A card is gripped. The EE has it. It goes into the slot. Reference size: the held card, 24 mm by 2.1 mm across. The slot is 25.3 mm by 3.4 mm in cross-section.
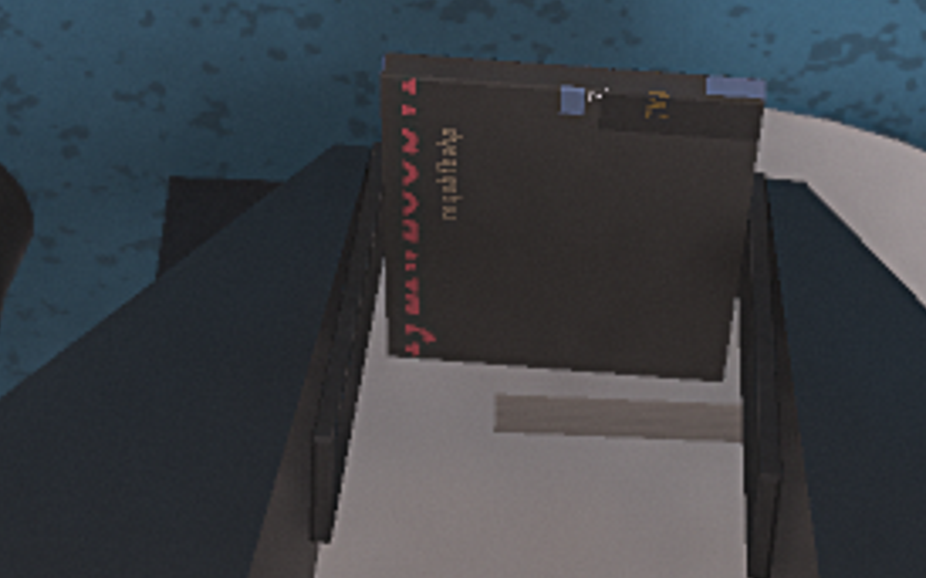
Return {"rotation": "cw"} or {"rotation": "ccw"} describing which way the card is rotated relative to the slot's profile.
{"rotation": "cw"}
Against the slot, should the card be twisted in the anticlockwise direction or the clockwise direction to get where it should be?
anticlockwise
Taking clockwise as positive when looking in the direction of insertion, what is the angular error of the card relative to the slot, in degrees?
3.1°
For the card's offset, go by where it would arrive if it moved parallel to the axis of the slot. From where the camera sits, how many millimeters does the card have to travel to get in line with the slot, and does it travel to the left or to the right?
8.2 mm, to the right
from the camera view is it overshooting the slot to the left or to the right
to the left
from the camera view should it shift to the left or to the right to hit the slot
to the right
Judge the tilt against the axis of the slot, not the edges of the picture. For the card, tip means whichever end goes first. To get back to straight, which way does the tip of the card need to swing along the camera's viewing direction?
Toward the camera
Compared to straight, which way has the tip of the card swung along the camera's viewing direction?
Away from the camera
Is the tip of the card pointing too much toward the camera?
No
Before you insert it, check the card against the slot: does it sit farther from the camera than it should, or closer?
Closer
